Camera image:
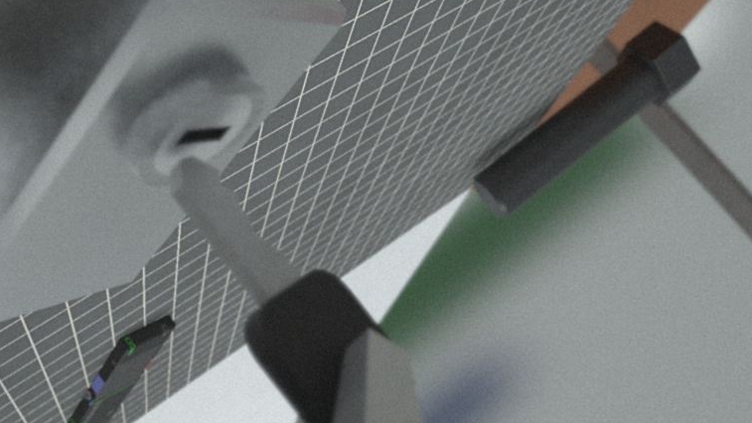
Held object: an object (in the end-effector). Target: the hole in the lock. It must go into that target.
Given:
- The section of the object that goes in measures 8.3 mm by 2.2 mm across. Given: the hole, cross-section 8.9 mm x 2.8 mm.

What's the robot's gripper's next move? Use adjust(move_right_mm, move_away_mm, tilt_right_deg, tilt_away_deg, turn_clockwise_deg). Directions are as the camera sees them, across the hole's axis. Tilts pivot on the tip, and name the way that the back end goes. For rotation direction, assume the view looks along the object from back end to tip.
adjust(4.2, 0.7, 0, -9, 0)
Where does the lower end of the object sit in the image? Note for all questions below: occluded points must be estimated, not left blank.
(181, 162)
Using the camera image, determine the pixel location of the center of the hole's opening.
(203, 135)
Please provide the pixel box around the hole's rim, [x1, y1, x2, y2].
[173, 125, 232, 145]
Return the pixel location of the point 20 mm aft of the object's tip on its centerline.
(283, 293)
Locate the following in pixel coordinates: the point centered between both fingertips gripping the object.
(354, 364)
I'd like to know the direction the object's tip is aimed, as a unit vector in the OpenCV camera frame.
[-0.62, -0.79, 0.01]
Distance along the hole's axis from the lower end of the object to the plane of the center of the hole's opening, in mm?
1.4 mm
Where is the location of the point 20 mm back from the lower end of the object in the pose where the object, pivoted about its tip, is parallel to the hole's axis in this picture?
(282, 290)
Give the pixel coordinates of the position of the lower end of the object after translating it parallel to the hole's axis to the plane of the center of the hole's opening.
(174, 154)
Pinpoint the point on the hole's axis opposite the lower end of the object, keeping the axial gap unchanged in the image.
(210, 143)
